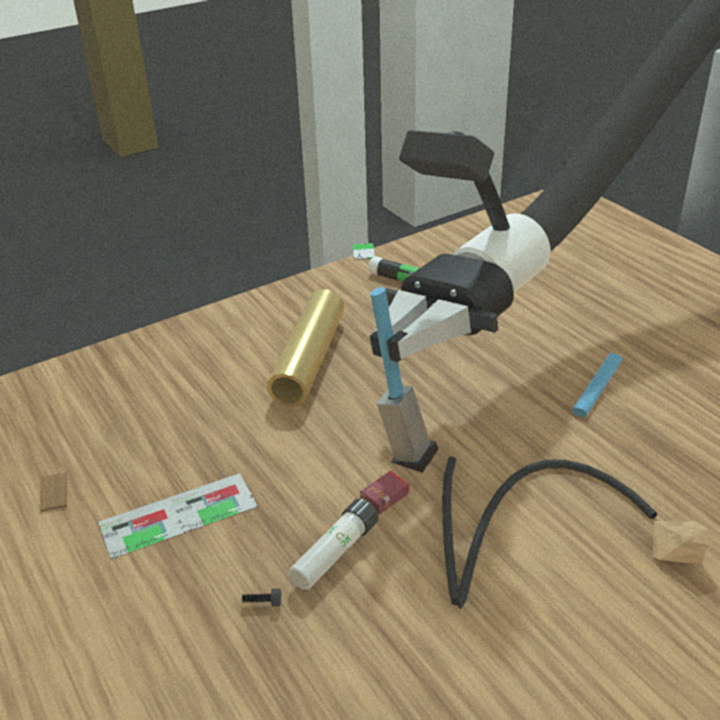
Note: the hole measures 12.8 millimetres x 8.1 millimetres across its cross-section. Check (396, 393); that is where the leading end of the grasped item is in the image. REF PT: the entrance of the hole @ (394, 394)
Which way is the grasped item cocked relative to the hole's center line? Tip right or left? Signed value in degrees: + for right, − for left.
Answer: -6
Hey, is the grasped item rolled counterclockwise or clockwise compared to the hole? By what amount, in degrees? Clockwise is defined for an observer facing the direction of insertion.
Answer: Unclear from this view: somewhere between 36 degrees clockwise and 8 degrees clockwise. I'd look again from closer, or from another side.
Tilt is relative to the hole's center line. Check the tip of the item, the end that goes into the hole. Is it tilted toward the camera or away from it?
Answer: Away from it
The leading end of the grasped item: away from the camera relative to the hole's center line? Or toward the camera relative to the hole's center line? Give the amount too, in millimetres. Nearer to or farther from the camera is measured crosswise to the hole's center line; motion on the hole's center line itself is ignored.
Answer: Toward, 2.7 mm
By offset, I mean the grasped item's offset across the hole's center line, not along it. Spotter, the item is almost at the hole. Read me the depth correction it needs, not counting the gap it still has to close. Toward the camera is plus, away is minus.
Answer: -2.7 mm
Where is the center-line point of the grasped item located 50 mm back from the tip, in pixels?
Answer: (385, 336)
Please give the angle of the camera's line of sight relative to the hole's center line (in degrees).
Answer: 60 degrees
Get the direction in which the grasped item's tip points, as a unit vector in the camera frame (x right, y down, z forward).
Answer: [0.17, 0.84, 0.51]
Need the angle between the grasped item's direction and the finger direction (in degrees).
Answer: 90 degrees
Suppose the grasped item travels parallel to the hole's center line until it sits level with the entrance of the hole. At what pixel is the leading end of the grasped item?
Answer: (397, 395)
